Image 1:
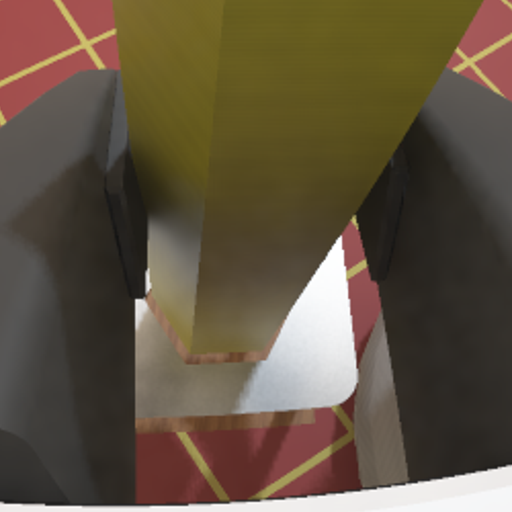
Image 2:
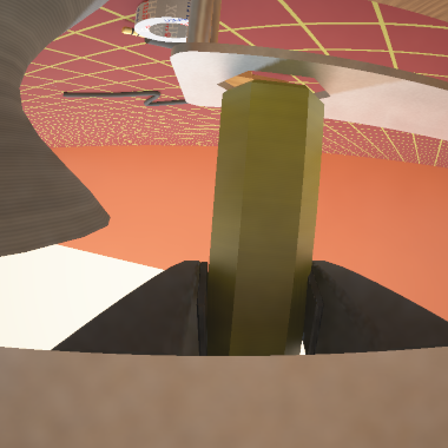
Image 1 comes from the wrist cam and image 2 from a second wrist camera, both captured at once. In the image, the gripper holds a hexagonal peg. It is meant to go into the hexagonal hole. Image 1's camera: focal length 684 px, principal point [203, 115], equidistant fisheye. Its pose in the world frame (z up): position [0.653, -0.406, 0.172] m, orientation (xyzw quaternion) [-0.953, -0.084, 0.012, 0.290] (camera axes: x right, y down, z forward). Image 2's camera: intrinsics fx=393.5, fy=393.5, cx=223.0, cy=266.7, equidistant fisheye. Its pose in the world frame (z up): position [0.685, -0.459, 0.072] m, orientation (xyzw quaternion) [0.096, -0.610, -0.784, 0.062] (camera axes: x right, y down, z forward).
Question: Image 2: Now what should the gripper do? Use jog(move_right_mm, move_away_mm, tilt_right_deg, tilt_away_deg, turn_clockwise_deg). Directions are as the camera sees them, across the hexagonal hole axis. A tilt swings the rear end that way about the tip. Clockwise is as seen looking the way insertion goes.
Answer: jog(0.0, 0.0, 0, 0, 0)
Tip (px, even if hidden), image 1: [222, 294]
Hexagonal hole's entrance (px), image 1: [222, 296]
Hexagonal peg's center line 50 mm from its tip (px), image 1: [247, 191]
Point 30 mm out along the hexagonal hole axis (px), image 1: [233, 246]
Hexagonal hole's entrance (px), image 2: [274, 89]
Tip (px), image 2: [274, 93]
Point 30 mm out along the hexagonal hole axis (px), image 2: [266, 206]
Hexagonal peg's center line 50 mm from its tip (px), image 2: [258, 289]
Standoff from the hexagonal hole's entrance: 1 mm
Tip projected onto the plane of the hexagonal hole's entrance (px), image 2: [274, 89]
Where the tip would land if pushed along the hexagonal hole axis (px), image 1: [222, 296]
